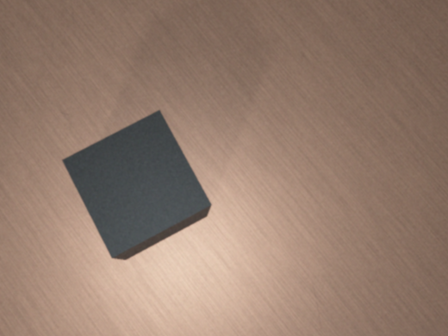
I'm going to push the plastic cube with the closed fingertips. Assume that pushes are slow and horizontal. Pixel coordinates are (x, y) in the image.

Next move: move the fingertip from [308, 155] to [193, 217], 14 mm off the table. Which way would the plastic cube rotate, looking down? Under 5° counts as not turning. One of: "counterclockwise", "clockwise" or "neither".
clockwise
